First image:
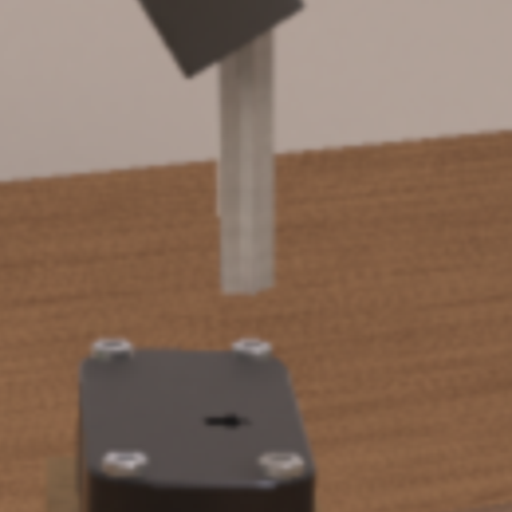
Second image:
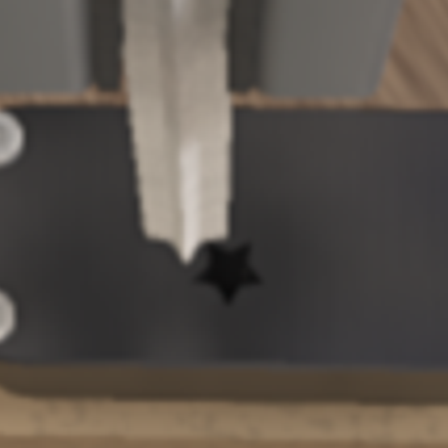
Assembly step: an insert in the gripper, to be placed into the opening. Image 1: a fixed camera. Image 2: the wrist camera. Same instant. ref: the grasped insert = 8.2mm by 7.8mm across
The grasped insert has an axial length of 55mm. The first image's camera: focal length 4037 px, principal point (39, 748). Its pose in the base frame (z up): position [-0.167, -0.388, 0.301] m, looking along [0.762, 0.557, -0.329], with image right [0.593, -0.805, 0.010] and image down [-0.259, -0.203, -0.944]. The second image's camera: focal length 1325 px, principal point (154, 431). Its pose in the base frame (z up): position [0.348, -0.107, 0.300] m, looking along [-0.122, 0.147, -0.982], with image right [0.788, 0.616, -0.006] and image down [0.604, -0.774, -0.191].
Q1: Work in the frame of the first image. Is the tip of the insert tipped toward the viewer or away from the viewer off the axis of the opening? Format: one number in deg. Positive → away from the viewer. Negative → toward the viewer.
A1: 2
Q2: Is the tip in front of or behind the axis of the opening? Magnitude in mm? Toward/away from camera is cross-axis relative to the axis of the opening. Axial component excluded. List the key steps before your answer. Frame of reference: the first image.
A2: The first image: tip at (244, 288), opening at (225, 421)
The second image: tip at (186, 223), opening at (228, 270)
Let g be the gap along the axis, d the offset away from the first image's camera, and s the offset to the right in the first image
s ≈ 2.3 mm
In the first image it looks 19.6 mm out along the axis: 0.97 g + 0.25 d = 19.6
In the second image it looks -5.0 mm across the axis (right is positive): 1.0 d + 0.08 s = -5.0
Solving: g = 21.5 mm, d = -5.2 mm
Final answer: 5.2 mm in front
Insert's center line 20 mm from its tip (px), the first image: (243, 154)
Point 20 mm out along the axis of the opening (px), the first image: (229, 290)
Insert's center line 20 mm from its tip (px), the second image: (182, 137)
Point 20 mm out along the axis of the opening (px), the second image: (237, 211)
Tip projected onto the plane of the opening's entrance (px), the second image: (183, 285)
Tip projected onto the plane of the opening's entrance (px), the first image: (240, 430)
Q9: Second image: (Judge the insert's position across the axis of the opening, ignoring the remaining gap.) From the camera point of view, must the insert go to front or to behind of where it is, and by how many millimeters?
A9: To behind, 2.4 mm
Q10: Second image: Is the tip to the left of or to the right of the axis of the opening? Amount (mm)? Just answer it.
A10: 5.2 mm left
